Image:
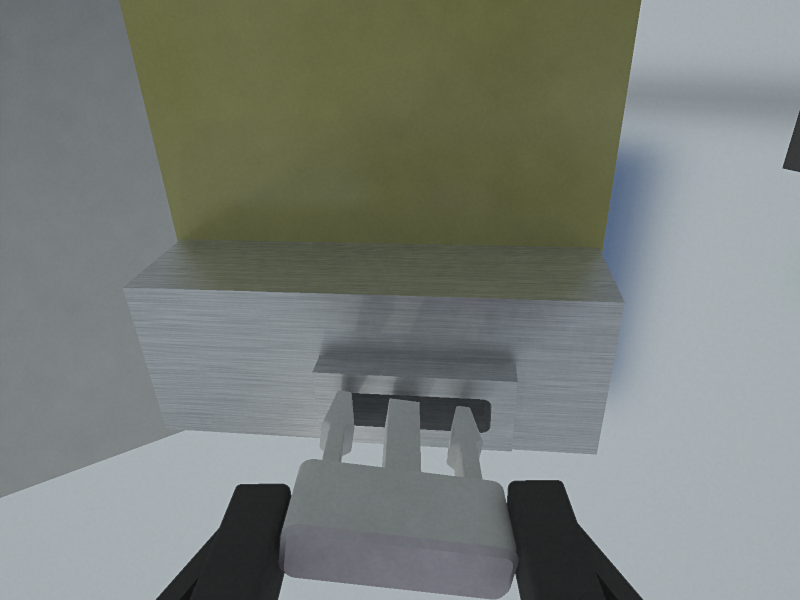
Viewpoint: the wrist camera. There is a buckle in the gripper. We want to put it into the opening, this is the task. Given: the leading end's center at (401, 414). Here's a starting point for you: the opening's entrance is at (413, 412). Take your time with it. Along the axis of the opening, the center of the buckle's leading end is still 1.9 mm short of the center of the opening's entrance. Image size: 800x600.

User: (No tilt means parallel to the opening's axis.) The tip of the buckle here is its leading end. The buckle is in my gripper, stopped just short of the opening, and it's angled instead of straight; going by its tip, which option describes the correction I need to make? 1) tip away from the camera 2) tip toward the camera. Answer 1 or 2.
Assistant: 2
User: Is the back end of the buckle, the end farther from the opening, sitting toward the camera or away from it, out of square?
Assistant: Toward the camera
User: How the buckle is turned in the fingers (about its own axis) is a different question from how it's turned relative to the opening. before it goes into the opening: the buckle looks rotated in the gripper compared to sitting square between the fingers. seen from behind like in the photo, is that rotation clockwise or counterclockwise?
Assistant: clockwise
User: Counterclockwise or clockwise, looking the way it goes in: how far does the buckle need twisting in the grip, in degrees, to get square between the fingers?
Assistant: counterclockwise, 10 degrees
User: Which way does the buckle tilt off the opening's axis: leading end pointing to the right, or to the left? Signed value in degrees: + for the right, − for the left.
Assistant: -5
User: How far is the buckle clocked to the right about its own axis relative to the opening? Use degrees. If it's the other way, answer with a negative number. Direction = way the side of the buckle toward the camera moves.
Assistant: 10
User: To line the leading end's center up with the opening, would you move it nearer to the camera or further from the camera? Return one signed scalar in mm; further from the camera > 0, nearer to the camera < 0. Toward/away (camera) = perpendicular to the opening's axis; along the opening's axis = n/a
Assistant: 0.7
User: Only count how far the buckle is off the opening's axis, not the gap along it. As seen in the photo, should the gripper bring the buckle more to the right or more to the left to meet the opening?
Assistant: It should bring it more to the right.
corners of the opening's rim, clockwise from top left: (336, 392), (492, 399), (490, 433), (340, 424)
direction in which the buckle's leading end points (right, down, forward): [0.00, -0.39, 0.92]
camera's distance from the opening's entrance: 12.4 cm
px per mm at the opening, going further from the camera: 3.5
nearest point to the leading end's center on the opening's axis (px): (412, 418)
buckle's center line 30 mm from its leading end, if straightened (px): (380, 531)
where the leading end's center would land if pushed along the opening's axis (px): (402, 408)
